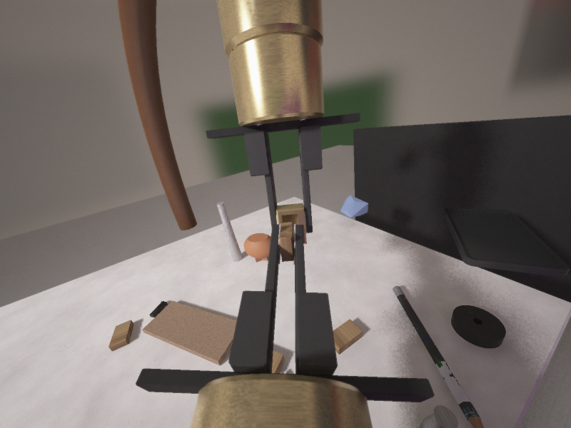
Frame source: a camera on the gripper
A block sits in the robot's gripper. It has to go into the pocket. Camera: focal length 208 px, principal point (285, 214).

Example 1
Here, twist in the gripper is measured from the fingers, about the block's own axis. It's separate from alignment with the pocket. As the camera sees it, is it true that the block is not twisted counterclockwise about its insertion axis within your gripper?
No
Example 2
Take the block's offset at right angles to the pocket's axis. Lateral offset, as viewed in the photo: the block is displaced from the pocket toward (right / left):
Left
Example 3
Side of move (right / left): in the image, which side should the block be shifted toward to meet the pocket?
Right
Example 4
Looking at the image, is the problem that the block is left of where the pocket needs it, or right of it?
It's left of it.
